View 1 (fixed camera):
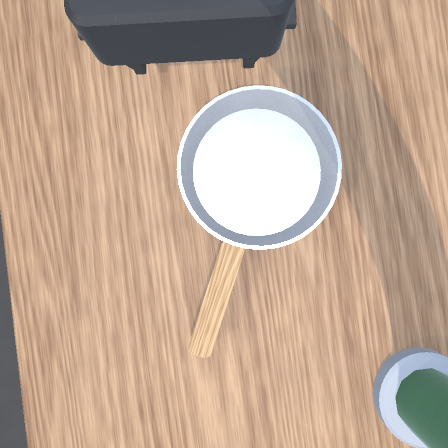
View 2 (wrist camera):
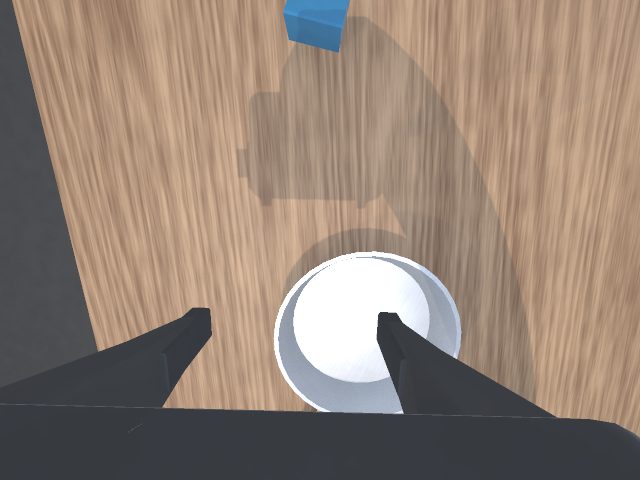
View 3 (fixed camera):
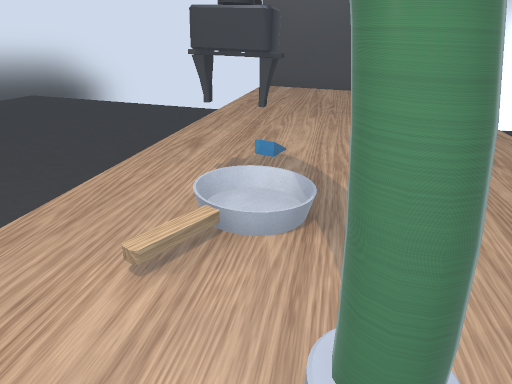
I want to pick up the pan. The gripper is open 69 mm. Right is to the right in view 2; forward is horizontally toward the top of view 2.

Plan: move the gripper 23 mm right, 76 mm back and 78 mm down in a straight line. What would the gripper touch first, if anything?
Nothing
